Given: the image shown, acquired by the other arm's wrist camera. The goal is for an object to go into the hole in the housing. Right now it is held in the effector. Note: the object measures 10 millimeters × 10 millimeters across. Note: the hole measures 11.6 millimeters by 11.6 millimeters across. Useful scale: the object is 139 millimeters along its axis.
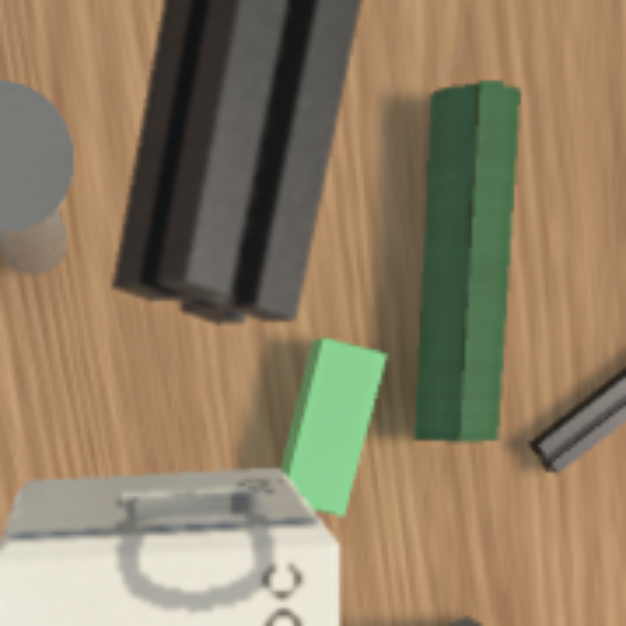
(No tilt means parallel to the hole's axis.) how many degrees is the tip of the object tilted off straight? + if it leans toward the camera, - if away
+13°
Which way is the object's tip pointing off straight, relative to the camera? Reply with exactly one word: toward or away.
toward
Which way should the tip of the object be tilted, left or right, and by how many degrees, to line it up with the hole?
Right, 14 degrees
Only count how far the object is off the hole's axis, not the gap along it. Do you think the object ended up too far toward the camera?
Yes
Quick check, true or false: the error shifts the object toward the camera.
True
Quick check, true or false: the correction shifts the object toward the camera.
False
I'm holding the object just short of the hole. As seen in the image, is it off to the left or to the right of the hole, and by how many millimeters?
To the right, 1.3 mm
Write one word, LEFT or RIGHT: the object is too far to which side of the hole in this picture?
RIGHT
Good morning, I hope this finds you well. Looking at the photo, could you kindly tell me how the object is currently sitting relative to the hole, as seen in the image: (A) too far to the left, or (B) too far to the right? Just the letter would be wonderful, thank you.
B
